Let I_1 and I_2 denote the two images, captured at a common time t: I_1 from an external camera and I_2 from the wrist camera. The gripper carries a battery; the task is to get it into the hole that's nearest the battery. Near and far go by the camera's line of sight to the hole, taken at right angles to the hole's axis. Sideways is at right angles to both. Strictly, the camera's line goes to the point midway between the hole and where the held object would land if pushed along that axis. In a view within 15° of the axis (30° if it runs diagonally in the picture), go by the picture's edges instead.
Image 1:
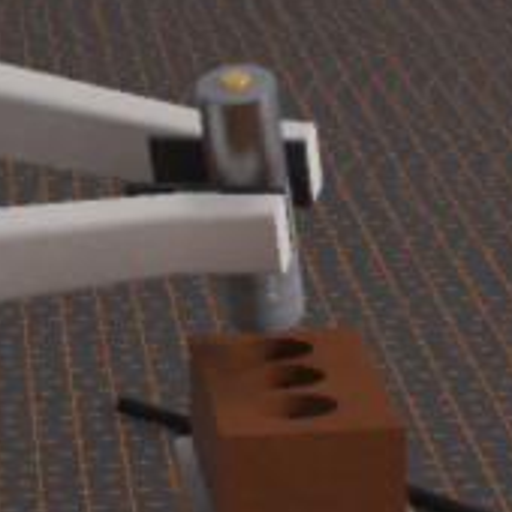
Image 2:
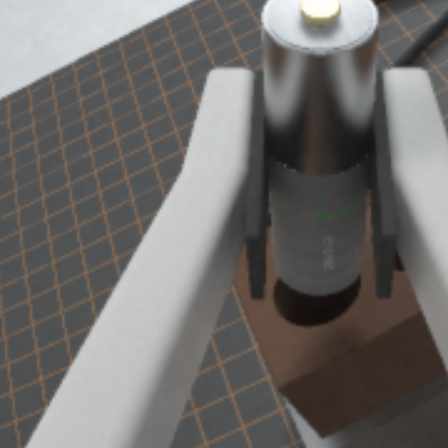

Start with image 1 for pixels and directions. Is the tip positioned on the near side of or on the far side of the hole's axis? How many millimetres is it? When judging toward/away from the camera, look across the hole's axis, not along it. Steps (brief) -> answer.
Image 1: tip at (266, 314), hole at (271, 349)
Image 2: tip at (318, 259), hole at (316, 286)
Let g be the gap along the axis, d the offset away from image 1's camera, and s the offset to the right in image 1
s ≈ -0.8 mm
In image 1 it looks 6.5 mm out along the axis: 0.96 g + 0.27 d = 6.5
In image 2 it looks 2.6 mm across the axis (right is positive): -0.98 d + 0.18 s = 2.6
Solving: g = 7.6 mm, d = -2.8 mm
Answer: Near side, 2.8 mm

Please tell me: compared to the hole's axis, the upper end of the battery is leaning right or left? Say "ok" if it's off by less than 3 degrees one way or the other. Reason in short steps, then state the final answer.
Tip at (266, 314)
50 mm back along its center line: (235, 82)
If it were straight, that would be at (258, 49)
The difference has a component of 23.3 px left
At about 5.59 px/mm, that's 23.3 / 5.59 = 4.2 mm
Its upper end leans asin(4.2 / 50) = 5° that way, so its tip points right
Answer: Left

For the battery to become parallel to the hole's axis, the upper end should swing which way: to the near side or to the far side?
Far side

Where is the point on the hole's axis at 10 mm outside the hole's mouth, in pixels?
(270, 297)

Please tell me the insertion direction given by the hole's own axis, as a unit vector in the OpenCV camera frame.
[0.04, 0.97, 0.25]

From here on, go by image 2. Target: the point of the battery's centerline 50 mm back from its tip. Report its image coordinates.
(320, 14)

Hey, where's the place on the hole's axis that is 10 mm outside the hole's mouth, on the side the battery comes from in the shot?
(295, 254)

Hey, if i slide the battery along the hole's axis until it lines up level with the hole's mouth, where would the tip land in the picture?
(333, 283)

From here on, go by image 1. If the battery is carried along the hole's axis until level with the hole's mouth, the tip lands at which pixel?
(267, 353)
